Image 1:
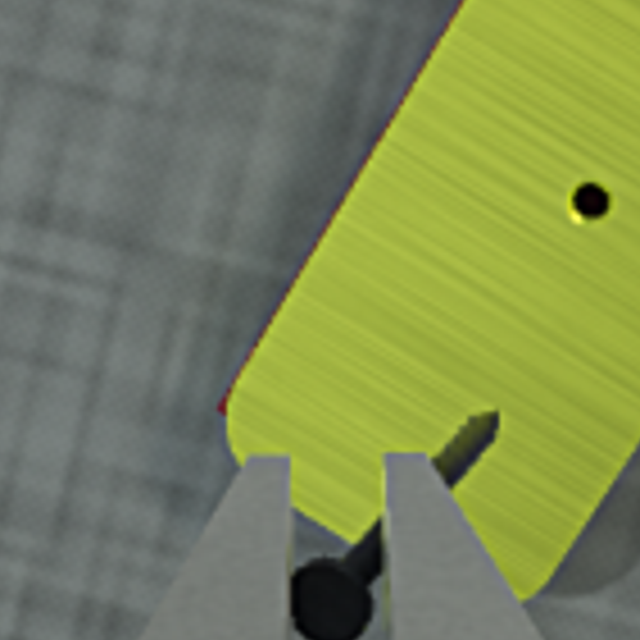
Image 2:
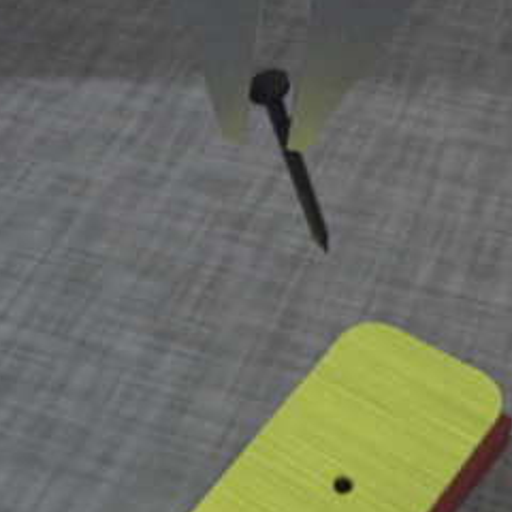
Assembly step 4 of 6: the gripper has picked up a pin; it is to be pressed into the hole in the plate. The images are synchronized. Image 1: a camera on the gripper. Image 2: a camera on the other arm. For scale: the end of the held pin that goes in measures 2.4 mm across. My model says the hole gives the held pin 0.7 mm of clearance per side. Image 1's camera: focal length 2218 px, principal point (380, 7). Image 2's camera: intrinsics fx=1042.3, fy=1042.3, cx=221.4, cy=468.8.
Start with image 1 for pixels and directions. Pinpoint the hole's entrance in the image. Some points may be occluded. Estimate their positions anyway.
(590, 203)
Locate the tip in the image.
(497, 411)
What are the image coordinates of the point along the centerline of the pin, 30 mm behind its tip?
(331, 600)
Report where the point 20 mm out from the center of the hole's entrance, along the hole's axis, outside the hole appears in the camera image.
(574, 266)
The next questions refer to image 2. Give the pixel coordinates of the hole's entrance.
(342, 484)
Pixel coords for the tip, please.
(326, 252)
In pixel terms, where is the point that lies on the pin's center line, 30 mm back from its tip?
(269, 89)
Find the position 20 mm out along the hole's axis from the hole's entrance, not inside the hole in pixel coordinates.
(341, 429)
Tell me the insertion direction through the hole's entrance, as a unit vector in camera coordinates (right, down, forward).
[0.11, 0.50, 0.86]
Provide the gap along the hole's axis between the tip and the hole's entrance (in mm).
62.8 mm
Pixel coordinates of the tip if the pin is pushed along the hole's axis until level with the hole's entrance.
(333, 469)
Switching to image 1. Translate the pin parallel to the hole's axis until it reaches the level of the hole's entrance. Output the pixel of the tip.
(570, 171)
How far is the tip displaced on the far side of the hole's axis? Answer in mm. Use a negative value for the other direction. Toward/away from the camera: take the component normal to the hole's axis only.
-2.5
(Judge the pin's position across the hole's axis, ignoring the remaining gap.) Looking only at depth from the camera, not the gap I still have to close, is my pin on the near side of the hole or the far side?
It's on the near side.
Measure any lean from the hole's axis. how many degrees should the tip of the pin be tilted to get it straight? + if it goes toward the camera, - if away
-4°
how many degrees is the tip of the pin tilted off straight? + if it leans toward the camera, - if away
+4°
